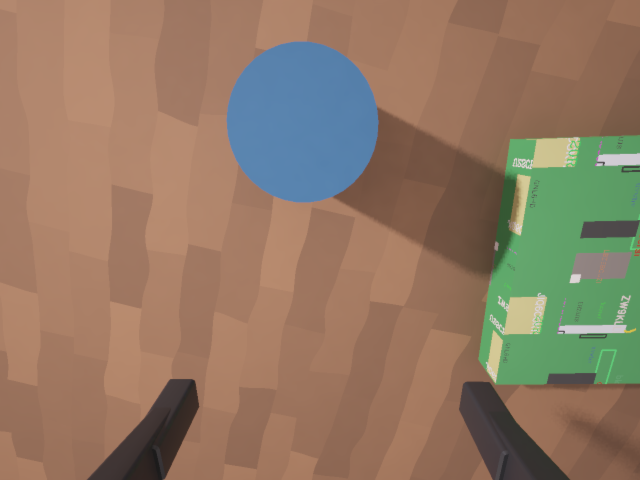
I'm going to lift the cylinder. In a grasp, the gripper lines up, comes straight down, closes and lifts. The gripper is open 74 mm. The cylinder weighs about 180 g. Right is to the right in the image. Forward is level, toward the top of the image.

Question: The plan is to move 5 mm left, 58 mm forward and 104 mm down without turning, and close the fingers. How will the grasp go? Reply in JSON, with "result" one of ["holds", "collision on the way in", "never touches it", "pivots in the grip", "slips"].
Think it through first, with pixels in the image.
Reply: Open fingertips: (251, 160) and (389, 159)
Their height above the table: 30 mm
Way in: clear.
The fingers overlap it by 45 mm from their tips.
Width at the pads: 53 mm
Once gripped, the pads press on it about 20° from head-on.
Weight: about 180 g
Center of mass: (307, 129), 15 mm horizontally from the middle of where it's gripped
The pads can hold that.
Answer: {"result": "holds"}

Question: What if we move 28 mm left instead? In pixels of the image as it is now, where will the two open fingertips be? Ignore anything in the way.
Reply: (102, 391) and (360, 394)

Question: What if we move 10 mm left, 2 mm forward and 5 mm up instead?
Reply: (155, 401) and (431, 404)

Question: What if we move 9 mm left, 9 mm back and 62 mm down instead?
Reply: (230, 308) and (385, 308)

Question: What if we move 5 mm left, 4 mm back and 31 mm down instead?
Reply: (217, 338) and (412, 339)
